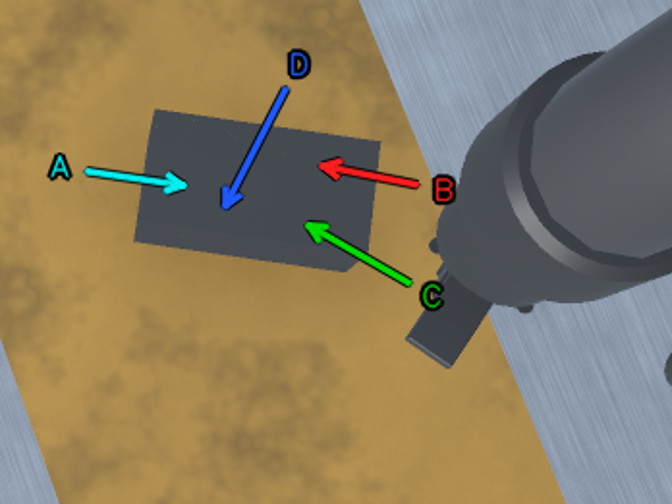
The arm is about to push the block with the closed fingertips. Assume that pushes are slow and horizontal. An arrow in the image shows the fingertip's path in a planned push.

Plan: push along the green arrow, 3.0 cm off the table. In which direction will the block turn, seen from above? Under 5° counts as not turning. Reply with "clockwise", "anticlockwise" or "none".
none
